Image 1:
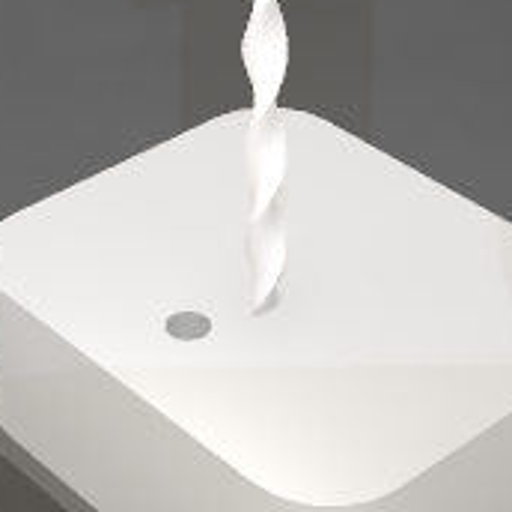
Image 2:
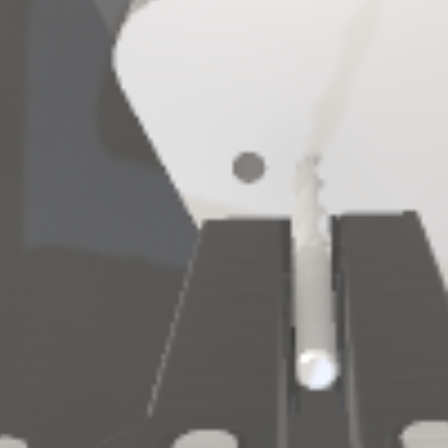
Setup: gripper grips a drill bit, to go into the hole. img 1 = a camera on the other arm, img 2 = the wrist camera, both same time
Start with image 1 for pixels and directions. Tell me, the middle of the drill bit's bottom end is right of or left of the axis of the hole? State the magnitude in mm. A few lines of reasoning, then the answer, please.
Leading end at [265, 305], hole at [188, 325]
Gap along the axis ≈ 0.2 mm
Pushed straight in, it lands at [265, 307]
Its miss has a component of 76.9 px right
Scale that way ≈ 10.0 px/mm
Offset = 76.9 / 10.0 = 7.7 mm
So: right, 7.7 mm
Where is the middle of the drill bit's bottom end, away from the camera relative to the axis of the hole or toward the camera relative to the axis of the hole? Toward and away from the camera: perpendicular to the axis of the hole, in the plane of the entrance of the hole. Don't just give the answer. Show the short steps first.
Image 1: leading end at [265, 305], hole at [188, 325]
Image 2: leading end at [308, 163], hole at [248, 167]
Let g be the gap along the axis, d the offset away from image 1's camera, and s the offset to the right in image 1
s ≈ 7.7 mm
In image 1 it looks 2.0 mm out along the axis: 0.78 g + 0.62 d - 0.02 s = 2.0
In image 2 it looks -0.9 mm out along the axis: 0.36 g - 0.9 d + 0.24 s = -0.9
Solving: g = 0.3 mm, d = 3.2 mm
So: away
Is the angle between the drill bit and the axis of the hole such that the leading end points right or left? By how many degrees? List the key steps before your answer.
Leading end at [265, 305]
30 mm back along its center line: [264, 34]
If it were straight, that would be at [273, 39]
The difference has a component of 8.9 px left
At about 11.15 px/mm, that's 8.9 / 11.15 = 0.8 mm
Its back end leans asin(0.8 / 30) = 2° that way, so its leading end points right
So: right, 2 degrees
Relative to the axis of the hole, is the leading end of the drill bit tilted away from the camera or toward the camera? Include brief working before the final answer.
If it were straight, the drill bit would be seen about 52° from end-on
It's seen about 54° from end-on
Its back end leans 54 - 52 = 2° away from the camera, so its leading end points toward the camera
So: toward
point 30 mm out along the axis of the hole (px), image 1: [187, 58]
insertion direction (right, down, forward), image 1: [0.01, 0.78, 0.62]
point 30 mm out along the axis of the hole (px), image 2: [245, 258]
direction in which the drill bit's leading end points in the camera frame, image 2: [-0.05, -0.48, 0.87]
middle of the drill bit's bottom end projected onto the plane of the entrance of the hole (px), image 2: [308, 162]
